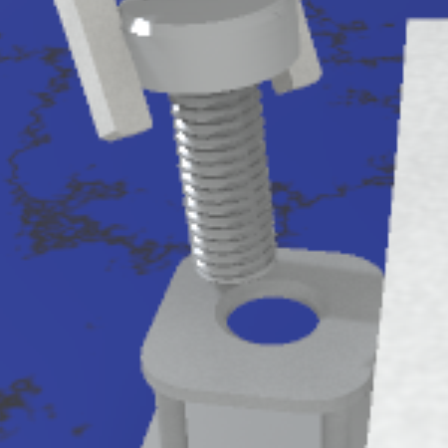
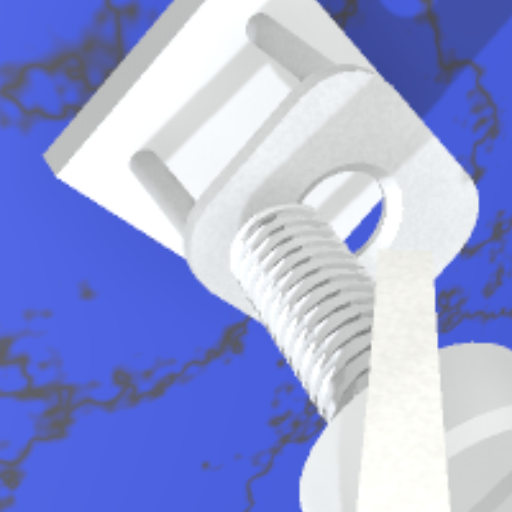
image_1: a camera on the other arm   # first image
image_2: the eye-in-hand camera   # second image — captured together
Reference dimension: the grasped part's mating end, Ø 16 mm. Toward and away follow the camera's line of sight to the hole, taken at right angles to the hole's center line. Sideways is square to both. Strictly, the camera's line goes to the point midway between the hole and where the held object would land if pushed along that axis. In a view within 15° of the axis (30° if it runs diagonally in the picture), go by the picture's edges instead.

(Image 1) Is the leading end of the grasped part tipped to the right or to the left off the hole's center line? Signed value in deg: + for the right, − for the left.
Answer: 4.8

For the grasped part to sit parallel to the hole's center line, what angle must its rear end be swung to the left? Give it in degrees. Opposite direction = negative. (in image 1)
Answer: -4.8

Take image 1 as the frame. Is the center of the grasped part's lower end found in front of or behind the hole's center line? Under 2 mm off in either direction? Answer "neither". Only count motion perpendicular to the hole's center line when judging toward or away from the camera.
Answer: Behind

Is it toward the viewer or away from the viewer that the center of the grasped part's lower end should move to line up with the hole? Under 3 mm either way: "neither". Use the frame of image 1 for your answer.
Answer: Toward

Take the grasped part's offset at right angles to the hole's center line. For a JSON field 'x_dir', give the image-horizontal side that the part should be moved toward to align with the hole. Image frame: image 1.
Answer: right

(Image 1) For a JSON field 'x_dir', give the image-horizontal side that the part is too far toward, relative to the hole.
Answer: left
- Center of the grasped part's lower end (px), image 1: (235,262)
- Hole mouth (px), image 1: (272,310)
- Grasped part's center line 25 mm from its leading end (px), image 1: (220,142)
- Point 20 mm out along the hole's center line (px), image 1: (271,213)
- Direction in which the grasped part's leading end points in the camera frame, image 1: [0.01, 0.86, 0.51]
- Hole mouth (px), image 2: (345,225)
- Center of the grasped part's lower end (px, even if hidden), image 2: (278,246)
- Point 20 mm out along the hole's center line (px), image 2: (415,291)
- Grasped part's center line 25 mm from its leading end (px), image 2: (356,356)
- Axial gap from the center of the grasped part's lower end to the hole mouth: 3 mm
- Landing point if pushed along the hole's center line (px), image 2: (269,236)
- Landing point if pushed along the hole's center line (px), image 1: (236,276)
